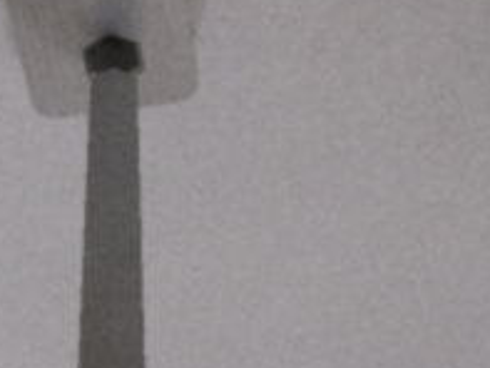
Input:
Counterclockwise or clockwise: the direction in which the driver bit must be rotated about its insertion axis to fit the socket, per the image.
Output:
counterclockwise
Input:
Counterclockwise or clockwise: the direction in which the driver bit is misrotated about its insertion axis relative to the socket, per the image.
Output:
clockwise
